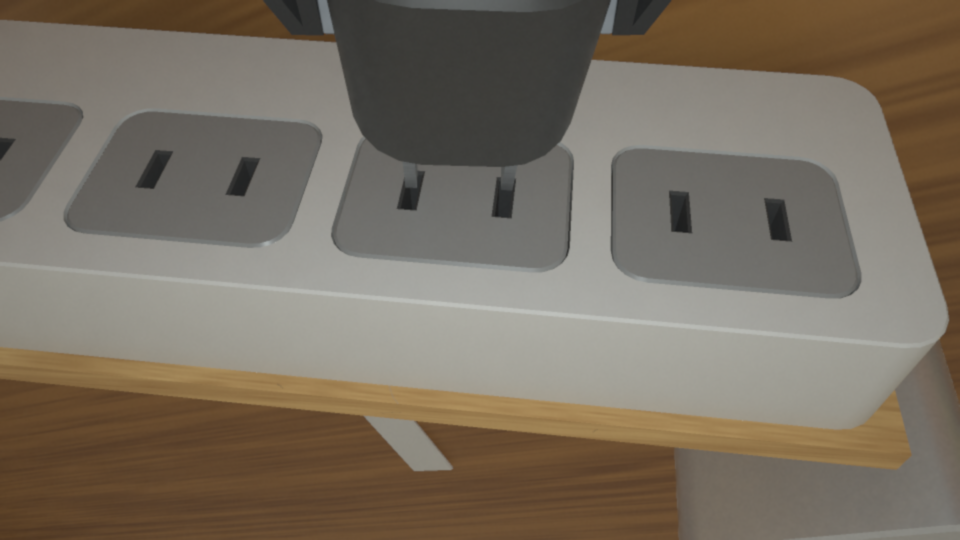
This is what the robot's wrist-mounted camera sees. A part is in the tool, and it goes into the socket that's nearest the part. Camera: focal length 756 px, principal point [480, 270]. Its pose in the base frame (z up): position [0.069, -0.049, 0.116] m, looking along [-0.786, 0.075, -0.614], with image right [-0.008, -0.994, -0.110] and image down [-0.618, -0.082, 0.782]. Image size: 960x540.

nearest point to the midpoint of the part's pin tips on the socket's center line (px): [457, 180]
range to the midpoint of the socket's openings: 10.3 cm
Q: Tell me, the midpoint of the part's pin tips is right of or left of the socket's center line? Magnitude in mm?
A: right, 0.4 mm
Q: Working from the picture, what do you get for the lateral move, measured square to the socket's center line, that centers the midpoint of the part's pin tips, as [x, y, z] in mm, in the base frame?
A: [0.0, 0.0, 2.3]
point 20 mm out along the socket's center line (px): [453, 72]
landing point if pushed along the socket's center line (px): [459, 181]
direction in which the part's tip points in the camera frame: [-0.05, 0.30, 0.95]
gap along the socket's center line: 2.5 mm
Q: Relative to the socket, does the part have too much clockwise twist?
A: No.
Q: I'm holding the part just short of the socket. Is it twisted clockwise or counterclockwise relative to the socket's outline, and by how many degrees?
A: Counterclockwise, 6 degrees.
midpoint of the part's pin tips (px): [459, 168]
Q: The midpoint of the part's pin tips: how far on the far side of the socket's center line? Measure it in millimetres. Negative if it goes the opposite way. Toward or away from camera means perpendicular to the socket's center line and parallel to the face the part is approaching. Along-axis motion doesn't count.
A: 2.2
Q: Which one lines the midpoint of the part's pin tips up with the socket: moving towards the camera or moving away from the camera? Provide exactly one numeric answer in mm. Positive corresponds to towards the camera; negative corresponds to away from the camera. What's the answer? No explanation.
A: 2.2
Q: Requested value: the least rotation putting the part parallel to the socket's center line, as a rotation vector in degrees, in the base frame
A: [0, 20, 5]
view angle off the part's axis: 25 degrees
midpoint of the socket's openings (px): [457, 193]
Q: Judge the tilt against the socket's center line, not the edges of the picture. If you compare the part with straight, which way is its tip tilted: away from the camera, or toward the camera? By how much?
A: Away from the camera, 20 degrees
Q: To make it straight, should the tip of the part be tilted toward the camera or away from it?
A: The tip should be tilted 20° toward the camera.
